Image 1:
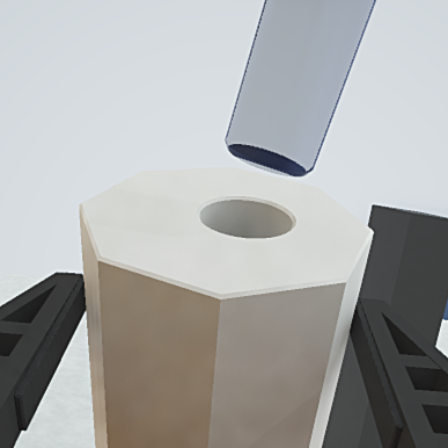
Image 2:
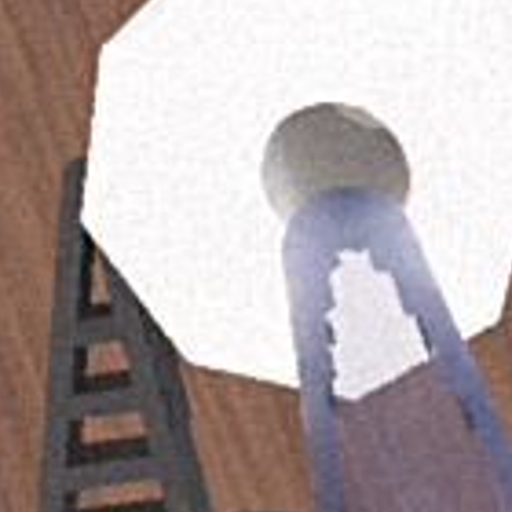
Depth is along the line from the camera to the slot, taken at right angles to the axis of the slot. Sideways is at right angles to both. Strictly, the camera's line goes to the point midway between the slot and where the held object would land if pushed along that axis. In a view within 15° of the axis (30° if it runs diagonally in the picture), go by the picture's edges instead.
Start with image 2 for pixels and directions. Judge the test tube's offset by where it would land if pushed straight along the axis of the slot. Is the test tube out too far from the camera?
Yes
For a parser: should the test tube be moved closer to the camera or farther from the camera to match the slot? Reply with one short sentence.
It should be moved closer to the camera.
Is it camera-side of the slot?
No.
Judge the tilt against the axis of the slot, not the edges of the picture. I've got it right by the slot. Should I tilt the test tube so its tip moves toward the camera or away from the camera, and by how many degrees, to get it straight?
Tip toward the camera, 9°
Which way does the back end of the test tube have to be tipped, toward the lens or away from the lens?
Away from the lens
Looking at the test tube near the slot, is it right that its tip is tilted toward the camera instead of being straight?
No
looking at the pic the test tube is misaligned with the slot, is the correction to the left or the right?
to the left
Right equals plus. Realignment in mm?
-4 mm
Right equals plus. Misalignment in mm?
4 mm
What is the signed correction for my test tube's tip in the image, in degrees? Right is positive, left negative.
8°
